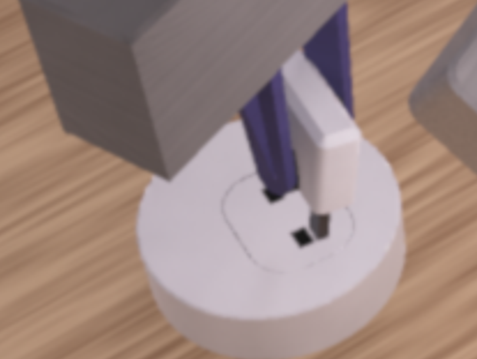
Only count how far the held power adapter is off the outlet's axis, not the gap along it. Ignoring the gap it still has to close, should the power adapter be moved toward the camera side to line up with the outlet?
No
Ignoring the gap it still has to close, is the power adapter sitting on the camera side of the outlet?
Yes
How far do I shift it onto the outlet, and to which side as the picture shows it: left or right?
5.4 mm to the left
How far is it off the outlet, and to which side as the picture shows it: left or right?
5.4 mm to the right
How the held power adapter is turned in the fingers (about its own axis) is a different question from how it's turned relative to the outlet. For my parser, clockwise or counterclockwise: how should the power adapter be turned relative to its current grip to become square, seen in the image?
counterclockwise
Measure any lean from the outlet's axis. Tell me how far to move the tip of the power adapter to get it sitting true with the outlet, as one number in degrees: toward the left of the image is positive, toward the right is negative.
-9.4°
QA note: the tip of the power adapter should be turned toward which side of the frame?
Right
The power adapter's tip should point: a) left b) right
b
